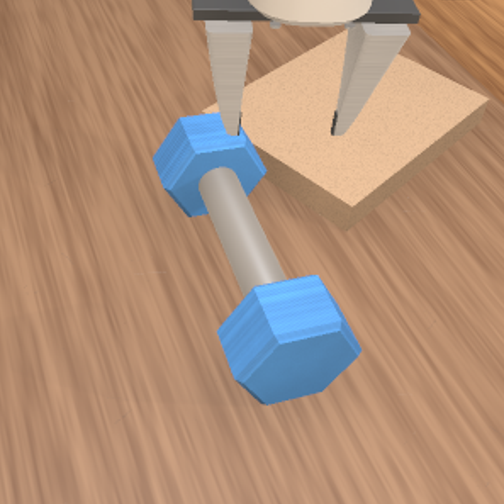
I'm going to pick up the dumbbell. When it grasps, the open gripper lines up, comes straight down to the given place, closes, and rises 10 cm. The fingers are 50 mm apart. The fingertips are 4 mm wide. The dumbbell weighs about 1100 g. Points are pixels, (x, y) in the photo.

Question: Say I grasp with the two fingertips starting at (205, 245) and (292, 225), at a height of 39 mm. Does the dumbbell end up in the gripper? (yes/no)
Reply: no
